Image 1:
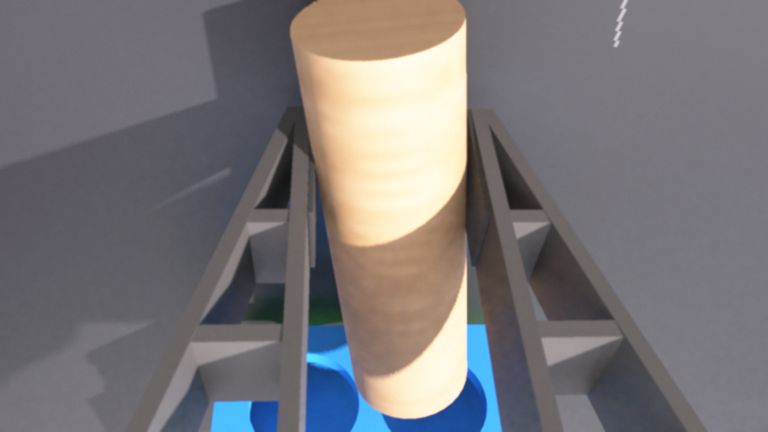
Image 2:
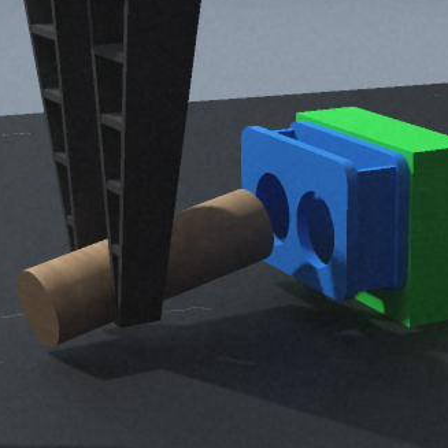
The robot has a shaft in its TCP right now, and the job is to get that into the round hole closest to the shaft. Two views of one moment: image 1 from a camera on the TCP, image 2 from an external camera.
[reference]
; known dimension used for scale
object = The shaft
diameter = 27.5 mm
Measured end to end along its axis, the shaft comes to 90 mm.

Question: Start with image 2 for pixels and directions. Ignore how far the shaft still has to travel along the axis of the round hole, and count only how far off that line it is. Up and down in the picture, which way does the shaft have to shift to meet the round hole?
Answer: Up

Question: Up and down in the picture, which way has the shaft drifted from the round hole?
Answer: Down

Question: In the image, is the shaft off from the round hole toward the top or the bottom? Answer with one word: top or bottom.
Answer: bottom

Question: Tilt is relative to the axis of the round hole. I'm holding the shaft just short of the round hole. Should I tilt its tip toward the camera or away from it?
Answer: Toward the camera.

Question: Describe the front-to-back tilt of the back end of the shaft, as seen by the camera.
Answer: Leaning toward the camera

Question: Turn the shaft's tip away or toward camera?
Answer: toward

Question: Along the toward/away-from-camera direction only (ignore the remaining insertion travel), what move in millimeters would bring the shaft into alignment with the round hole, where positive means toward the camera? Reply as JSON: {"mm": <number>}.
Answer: {"mm": -6}

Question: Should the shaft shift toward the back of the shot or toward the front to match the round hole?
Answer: Toward the back

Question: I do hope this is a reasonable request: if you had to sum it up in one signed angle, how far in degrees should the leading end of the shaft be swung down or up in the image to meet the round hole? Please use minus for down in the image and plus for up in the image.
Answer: -11°
